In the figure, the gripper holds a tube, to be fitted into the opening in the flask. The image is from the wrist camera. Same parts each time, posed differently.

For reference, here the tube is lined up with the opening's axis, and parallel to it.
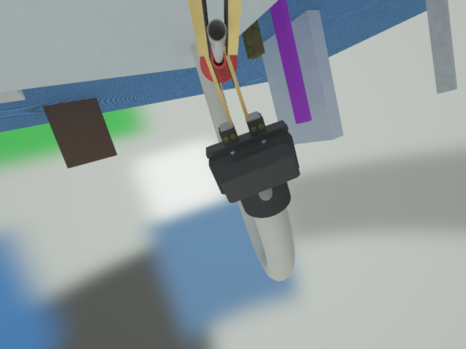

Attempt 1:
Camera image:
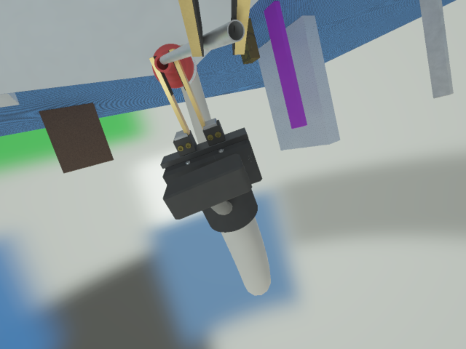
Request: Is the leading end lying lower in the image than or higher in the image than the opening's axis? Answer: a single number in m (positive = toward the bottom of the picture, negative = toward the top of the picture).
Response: -0.0017
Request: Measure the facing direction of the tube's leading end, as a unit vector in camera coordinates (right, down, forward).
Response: [-0.41, -0.33, 0.85]
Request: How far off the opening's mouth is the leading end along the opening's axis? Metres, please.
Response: Hard to tell when looking along the axis: about 0.0060 to 0.0280 m. A look from the side would settle it.

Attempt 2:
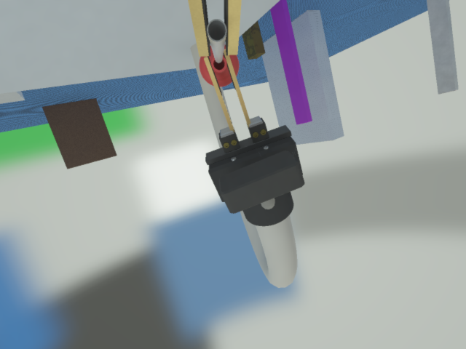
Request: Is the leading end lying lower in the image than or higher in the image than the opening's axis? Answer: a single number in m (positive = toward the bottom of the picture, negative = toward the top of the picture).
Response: -0.0032
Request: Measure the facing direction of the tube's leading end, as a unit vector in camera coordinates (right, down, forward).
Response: [-0.05, -0.38, 0.93]
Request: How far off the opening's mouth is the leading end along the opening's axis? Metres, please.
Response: Hard to tell when looking along the axis: about 0.0040 to 0.0270 m. A look from the side would settle it.

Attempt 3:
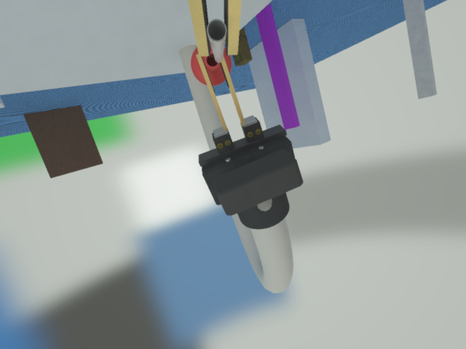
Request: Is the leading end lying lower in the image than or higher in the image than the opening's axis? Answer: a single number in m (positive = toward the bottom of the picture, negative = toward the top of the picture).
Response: -0.0008
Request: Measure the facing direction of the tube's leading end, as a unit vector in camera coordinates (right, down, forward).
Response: [-0.05, -0.38, 0.93]
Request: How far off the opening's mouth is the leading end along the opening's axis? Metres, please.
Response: Hard to tell when looking along the axis: about 0.0000 to 0.0210 m. A look from the side would settle it.

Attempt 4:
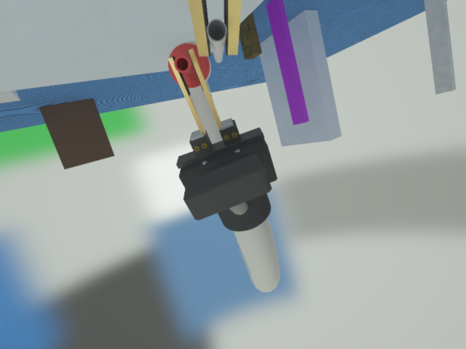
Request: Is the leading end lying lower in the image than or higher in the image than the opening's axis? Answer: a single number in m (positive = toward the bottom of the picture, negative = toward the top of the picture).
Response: -0.0039
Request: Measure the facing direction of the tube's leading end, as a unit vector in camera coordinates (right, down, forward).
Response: [-0.05, -0.38, 0.93]
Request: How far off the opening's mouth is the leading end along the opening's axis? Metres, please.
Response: Hard to tell when looking along the axis: about 0.0000 to 0.0190 m. A look from the side would settle it.

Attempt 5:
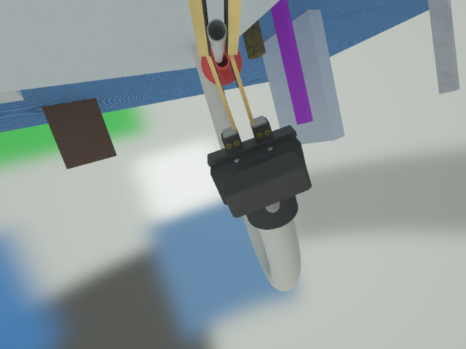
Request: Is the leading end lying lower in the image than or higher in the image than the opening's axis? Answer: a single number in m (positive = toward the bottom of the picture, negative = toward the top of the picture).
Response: -0.0015
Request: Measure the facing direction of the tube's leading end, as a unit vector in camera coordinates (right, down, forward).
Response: [-0.05, -0.38, 0.93]
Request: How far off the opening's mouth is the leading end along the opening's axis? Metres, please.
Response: Hard to tell when looking along the axis: about 0.0000 to 0.0170 m. A look from the side would settle it.

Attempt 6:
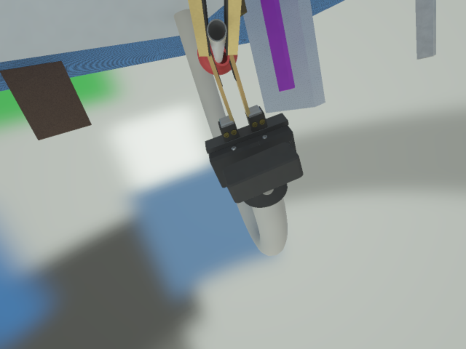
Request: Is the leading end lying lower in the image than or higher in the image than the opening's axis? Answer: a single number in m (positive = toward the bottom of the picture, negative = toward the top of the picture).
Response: 0.0000
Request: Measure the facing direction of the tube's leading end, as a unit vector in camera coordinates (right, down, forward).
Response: [-0.05, -0.38, 0.93]
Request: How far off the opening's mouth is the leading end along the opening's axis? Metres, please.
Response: Hard to tell when looking along the axis: about 0.0050 to 0.0280 m. A look from the side would settle it.

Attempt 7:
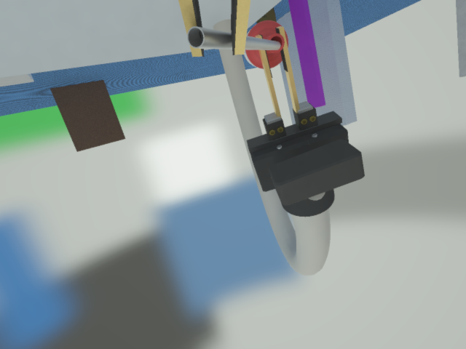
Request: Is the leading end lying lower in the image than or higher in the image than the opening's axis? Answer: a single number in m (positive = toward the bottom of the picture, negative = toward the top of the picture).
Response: 0.0019
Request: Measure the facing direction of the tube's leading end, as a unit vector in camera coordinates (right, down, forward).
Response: [0.34, -0.42, 0.84]
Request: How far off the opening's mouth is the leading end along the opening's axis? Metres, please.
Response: Hard to tell when looking along the axis: about 0.0000 to 0.0200 m. A look from the side would settle it.
